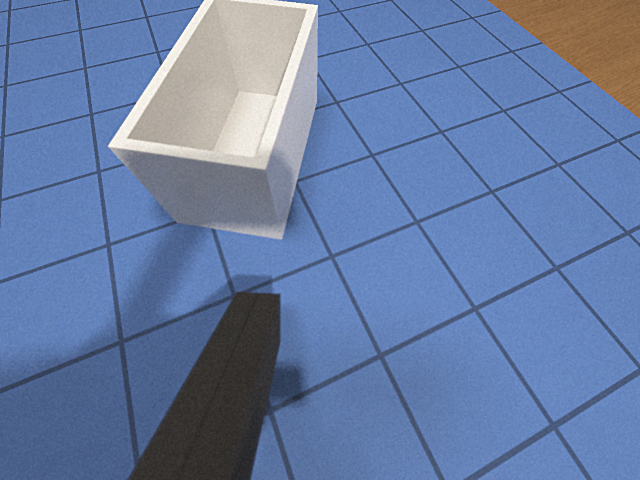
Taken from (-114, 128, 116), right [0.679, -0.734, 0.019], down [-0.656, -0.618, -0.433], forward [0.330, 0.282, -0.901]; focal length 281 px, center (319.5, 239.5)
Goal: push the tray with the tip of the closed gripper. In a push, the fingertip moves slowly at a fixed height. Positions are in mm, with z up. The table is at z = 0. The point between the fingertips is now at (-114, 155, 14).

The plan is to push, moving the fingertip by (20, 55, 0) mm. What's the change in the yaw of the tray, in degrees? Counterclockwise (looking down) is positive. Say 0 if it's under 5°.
-9

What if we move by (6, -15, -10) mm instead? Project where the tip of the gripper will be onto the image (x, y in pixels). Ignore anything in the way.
(304, 337)
